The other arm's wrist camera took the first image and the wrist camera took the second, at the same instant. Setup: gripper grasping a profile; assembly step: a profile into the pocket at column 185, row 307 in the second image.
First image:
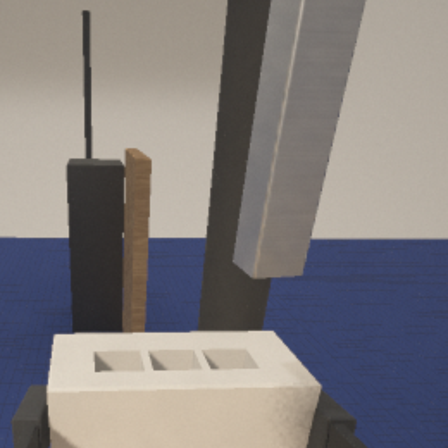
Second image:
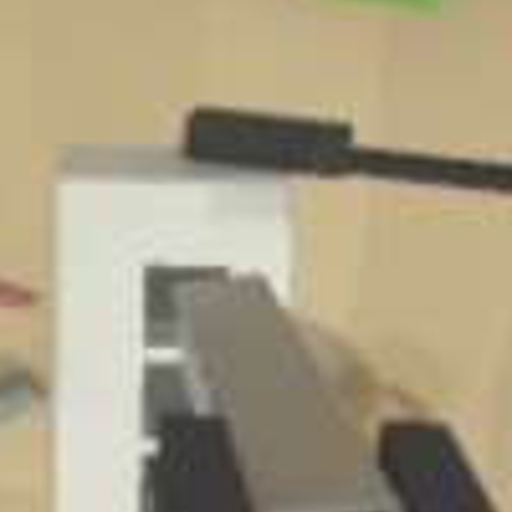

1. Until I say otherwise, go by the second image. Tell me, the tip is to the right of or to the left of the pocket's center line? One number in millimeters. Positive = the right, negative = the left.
5.5
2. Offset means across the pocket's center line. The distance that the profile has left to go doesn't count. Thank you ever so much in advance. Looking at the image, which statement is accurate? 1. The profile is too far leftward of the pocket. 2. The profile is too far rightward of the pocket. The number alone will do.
2
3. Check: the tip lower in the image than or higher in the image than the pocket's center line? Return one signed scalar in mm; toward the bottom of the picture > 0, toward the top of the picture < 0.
-5.4
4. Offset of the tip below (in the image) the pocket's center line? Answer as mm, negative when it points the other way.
-5.4
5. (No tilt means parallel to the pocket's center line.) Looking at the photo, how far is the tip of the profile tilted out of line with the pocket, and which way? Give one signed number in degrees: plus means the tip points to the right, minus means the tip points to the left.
-4°
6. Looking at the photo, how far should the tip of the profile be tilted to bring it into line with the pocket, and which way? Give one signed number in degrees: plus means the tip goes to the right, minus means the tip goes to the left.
4°
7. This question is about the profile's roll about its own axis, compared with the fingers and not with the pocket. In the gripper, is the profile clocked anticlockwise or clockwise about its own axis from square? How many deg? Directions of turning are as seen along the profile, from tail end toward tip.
8 degrees anticlockwise
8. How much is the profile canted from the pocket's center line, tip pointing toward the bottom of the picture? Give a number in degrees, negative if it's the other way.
0
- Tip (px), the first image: (266, 267)
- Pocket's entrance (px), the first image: (229, 358)
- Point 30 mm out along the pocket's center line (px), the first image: (242, 265)
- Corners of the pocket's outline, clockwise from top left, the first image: (200, 349), (245, 348), (259, 368), (211, 369)
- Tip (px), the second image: (223, 322)
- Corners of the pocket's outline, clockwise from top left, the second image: (144, 264), (230, 266), (226, 349), (142, 347)
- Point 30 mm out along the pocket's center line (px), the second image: (188, 353)
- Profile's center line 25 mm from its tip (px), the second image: (242, 367)
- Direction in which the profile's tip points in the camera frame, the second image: [-0.07, -0.38, 0.92]
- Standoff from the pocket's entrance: 30.5 mm
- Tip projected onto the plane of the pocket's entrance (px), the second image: (216, 278)
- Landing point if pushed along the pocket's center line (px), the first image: (250, 365)
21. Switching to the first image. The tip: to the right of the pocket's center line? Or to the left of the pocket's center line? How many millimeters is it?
7.0 mm right
